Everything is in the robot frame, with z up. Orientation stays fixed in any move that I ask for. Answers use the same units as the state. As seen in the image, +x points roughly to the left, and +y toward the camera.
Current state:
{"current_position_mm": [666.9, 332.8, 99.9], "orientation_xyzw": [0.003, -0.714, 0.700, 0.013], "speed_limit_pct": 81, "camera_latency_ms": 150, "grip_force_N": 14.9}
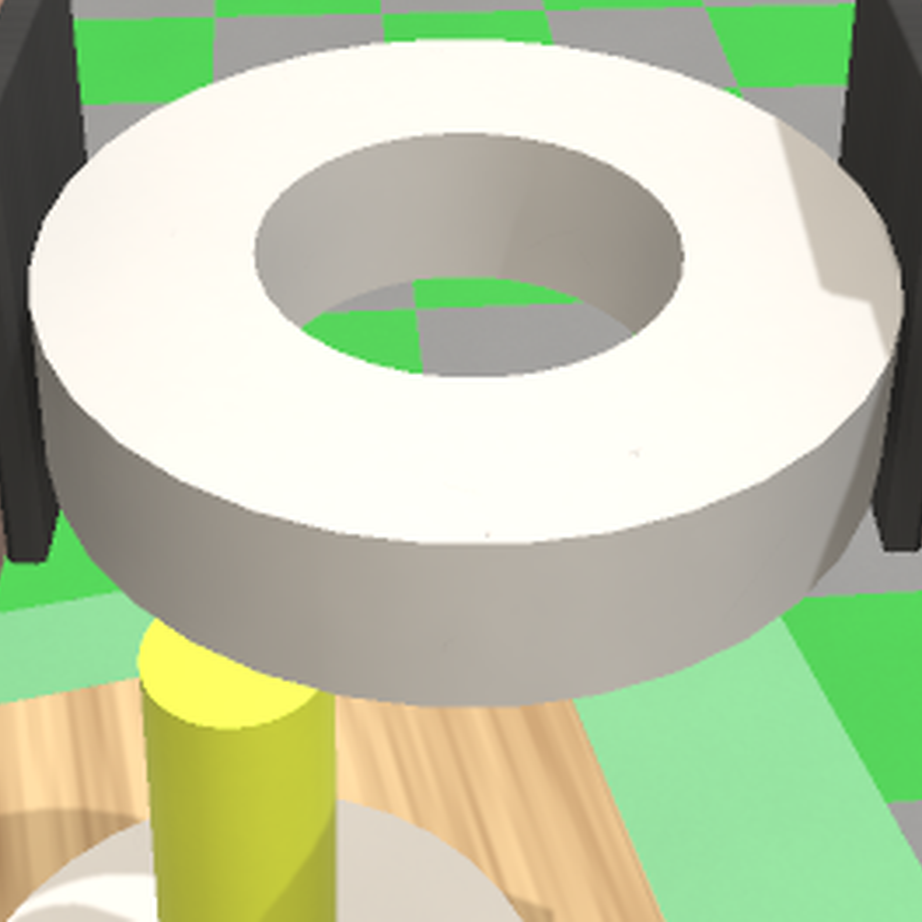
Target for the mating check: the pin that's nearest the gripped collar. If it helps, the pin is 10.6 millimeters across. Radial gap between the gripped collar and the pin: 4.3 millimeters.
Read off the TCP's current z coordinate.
99.9
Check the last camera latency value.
150 ms
